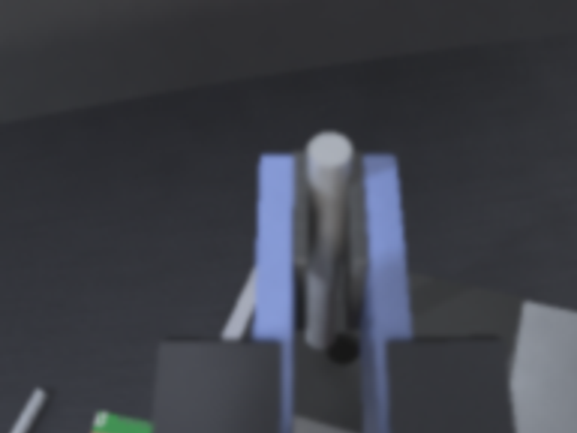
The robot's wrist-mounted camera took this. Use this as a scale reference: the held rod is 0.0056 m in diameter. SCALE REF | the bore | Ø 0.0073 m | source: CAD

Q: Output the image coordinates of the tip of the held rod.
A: [320, 335]
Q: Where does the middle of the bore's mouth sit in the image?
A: [344, 348]
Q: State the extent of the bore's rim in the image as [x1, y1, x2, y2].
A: [326, 331, 362, 364]
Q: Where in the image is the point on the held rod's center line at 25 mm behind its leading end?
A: [324, 266]
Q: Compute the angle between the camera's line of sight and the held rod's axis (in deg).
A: 26
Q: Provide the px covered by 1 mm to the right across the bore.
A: 5.1
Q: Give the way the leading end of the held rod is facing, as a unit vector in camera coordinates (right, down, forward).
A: [0.00, 0.59, 0.80]
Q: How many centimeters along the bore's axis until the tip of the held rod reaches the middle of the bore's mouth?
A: 0.64 cm
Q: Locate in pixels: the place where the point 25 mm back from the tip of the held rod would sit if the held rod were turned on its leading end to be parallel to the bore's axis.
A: [297, 265]
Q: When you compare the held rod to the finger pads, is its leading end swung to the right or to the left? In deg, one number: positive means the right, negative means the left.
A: 0
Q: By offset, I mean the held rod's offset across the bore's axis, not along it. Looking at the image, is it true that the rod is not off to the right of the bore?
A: Yes
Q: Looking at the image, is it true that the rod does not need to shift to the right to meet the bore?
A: No
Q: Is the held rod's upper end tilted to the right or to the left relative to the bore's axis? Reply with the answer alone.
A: right
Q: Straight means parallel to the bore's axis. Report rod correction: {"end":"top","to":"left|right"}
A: {"end":"top","to":"left"}
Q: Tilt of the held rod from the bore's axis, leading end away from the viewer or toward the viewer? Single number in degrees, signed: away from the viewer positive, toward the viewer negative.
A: 3
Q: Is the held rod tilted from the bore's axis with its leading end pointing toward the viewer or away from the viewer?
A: away
